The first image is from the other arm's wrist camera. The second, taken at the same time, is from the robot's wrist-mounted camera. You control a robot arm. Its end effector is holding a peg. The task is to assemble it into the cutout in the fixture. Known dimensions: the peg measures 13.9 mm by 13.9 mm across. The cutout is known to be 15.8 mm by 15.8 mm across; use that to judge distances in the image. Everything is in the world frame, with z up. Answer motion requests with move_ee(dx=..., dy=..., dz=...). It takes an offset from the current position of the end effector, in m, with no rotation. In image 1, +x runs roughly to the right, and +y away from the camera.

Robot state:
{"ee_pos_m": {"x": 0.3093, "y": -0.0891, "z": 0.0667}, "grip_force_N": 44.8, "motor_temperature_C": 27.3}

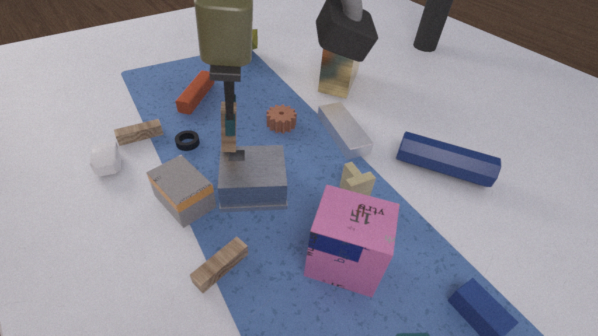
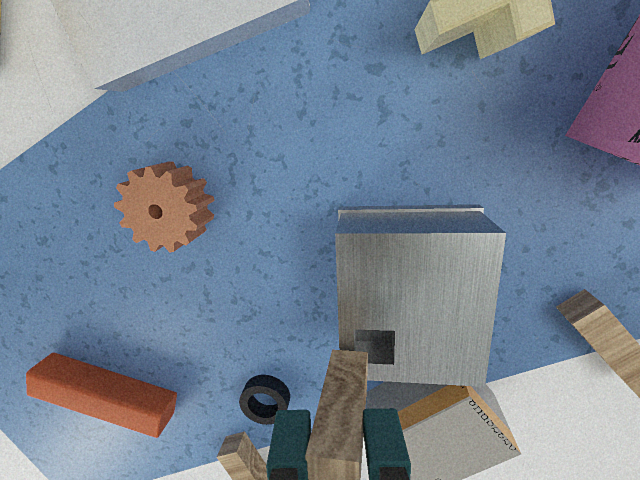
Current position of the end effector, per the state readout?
{"x": 0.3093, "y": -0.0891, "z": 0.0667}
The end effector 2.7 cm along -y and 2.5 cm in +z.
move_ee(dx=0.0000, dy=-0.0270, dz=0.0250)
